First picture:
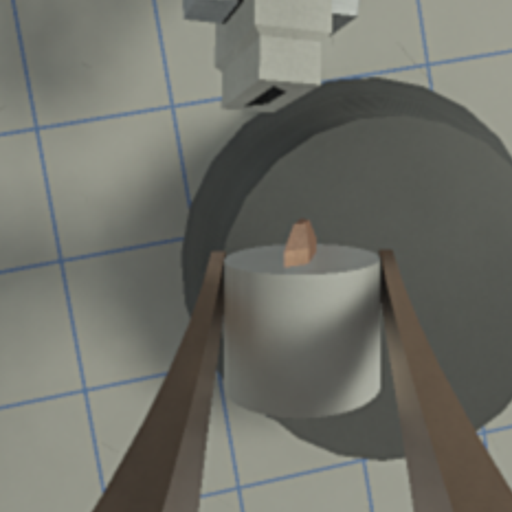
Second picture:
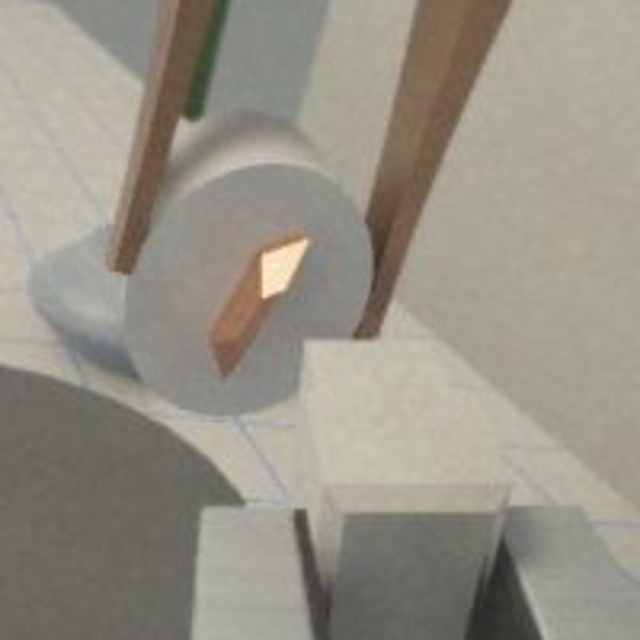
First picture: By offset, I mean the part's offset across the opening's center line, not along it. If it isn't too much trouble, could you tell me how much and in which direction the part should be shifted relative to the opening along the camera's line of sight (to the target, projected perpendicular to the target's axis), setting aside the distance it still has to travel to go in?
1.5 mm toward the camera
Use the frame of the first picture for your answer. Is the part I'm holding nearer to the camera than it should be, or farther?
It's farther than it should be.
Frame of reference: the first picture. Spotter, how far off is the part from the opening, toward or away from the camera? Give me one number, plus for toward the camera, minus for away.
-1.5 mm
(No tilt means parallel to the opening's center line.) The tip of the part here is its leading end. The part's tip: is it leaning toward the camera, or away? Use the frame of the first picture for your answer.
toward
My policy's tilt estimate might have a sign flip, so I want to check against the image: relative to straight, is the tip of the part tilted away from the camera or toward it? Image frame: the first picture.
The tip is tilted toward the camera.
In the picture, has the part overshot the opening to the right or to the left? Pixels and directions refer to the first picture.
It has overshot to the right.
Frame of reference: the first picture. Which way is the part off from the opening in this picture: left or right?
right
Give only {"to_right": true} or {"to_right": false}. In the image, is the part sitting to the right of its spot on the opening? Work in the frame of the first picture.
{"to_right": true}
